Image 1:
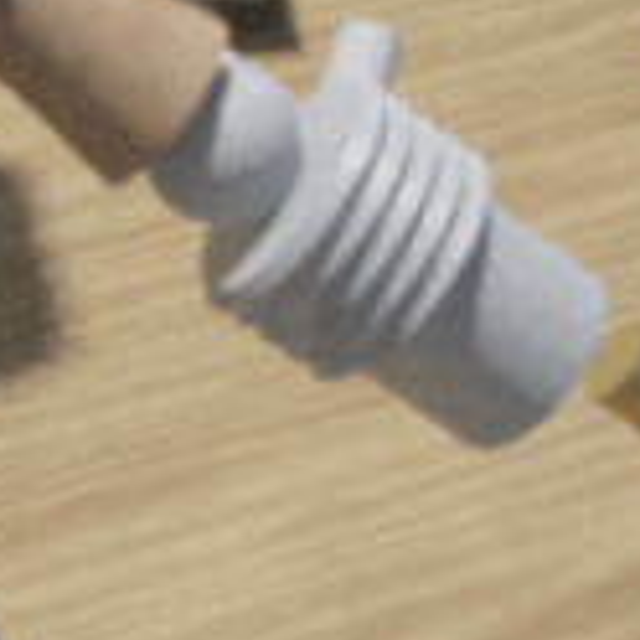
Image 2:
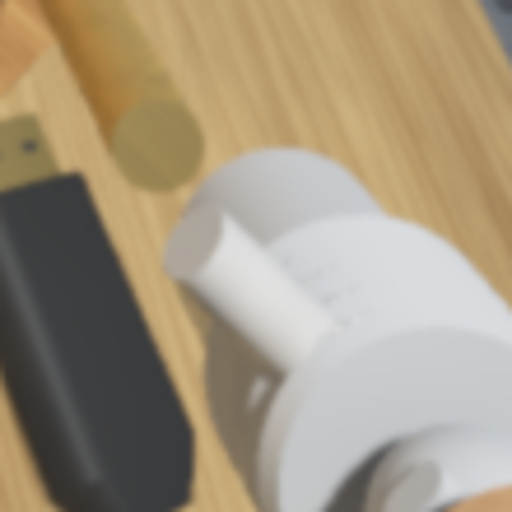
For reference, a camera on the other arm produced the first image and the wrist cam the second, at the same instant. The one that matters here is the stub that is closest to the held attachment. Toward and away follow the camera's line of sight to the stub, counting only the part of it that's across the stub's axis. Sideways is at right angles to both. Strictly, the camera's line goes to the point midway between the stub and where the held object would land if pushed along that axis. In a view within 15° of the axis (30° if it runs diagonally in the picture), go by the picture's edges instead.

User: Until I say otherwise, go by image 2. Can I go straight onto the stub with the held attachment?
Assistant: Not yet. Tilt the held attachment's back end 2° left, pivoting on its leading end. Move the held attachment 0.0039 m left and 0.0069 m toward the camera. Then guide it straight on.
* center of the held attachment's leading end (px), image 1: [532, 363]
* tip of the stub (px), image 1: [615, 358]
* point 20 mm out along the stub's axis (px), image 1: [425, 220]
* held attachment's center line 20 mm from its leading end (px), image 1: [333, 223]
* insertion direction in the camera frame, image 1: [0.81, 0.55, 0.21]
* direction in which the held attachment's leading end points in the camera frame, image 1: [0.81, 0.53, 0.25]
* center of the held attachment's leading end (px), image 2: [277, 254]
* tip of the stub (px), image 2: [158, 146]
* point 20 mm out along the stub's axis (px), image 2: [232, 285]
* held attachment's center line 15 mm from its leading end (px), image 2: [361, 377]
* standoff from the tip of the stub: 0.0084 m
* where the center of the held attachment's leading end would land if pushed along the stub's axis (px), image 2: [243, 197]
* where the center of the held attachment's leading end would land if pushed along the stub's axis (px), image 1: [613, 422]
